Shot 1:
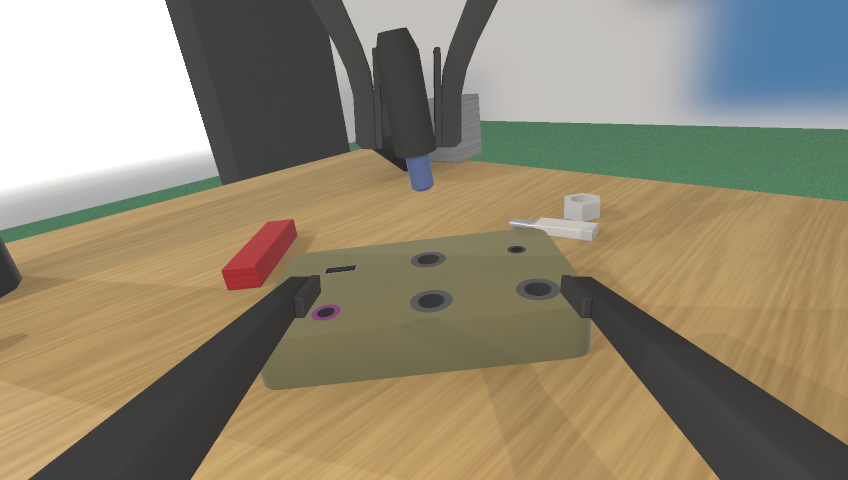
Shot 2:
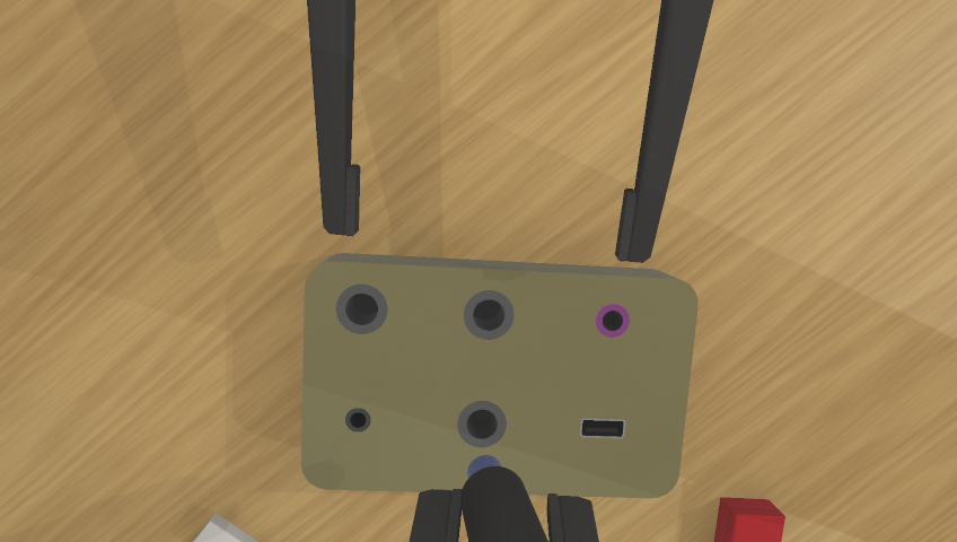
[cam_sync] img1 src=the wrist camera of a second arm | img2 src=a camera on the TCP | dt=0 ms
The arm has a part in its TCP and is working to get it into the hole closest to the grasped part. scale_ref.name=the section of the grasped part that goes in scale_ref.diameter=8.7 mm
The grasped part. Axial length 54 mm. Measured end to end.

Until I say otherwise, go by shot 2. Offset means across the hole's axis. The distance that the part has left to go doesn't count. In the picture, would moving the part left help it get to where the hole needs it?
No
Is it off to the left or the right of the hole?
left
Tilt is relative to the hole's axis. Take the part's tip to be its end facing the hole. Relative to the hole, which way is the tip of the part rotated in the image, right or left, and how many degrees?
Left, 4 degrees
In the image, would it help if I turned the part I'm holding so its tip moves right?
Yes
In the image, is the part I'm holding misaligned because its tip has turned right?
No
